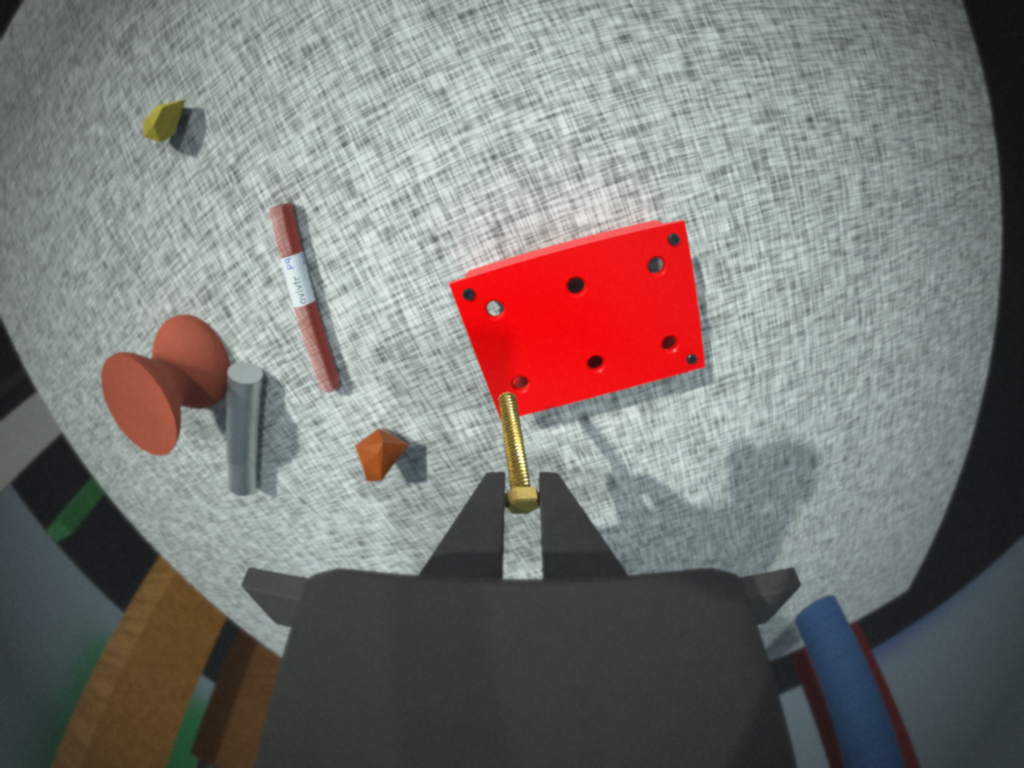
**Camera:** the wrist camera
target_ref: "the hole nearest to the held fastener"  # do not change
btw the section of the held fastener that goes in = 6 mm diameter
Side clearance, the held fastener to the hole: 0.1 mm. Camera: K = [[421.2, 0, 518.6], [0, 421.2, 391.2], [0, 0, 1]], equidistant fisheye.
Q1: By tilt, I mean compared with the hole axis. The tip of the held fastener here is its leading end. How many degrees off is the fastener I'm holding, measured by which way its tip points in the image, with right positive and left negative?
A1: -8°
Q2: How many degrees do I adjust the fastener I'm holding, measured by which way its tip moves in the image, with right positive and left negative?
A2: 8°
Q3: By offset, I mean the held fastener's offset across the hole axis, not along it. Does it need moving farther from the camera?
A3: Yes.
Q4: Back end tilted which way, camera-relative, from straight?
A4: Away from the camera.
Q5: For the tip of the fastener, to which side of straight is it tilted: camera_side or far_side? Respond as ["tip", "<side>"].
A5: ["tip", "camera_side"]
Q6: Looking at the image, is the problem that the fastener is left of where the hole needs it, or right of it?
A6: It's left of it.
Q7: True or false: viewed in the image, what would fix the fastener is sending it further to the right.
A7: True
